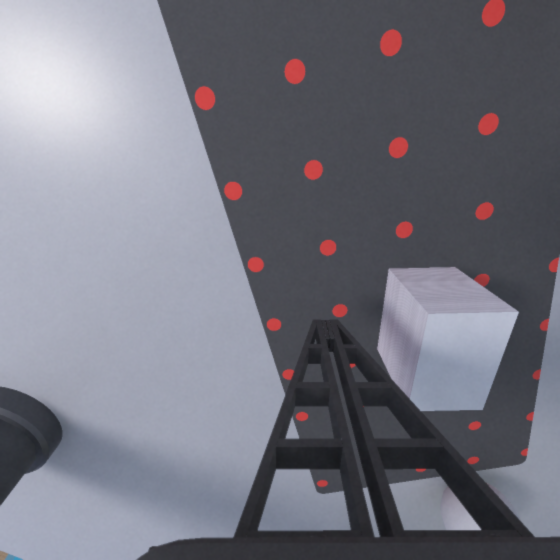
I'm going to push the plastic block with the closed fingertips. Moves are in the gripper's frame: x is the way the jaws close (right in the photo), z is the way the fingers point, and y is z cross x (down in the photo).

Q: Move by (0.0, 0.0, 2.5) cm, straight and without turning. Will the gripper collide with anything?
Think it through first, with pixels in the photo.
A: Path of the gripper's tip: (324, 326) to (319, 303)
Height above the table: 5.0 cm to 2.5 cm
Nothing is in the way.
Answer: No
